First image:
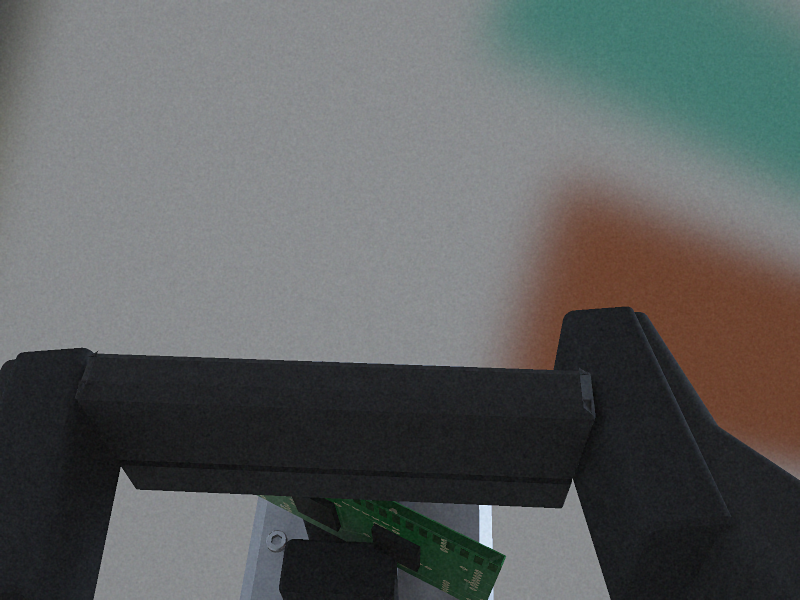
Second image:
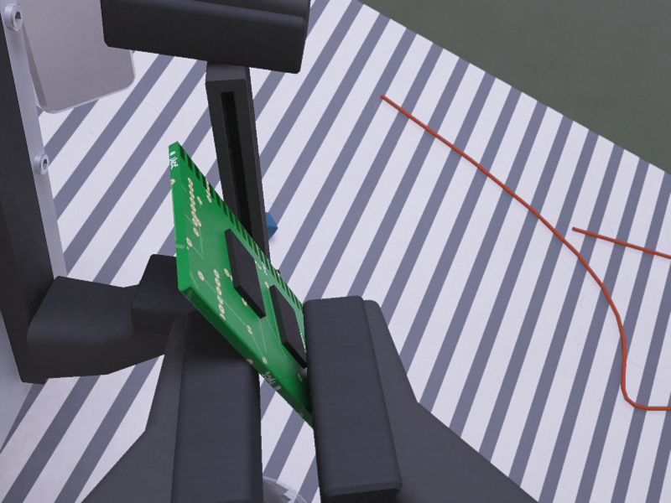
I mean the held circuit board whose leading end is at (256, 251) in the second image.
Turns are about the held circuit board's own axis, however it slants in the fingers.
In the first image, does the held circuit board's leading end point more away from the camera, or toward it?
toward
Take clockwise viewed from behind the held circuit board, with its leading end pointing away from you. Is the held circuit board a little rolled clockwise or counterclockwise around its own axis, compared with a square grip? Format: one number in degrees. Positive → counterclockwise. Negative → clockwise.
23
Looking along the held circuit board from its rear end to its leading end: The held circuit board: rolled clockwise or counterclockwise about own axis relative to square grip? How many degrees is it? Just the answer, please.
counterclockwise, 23°
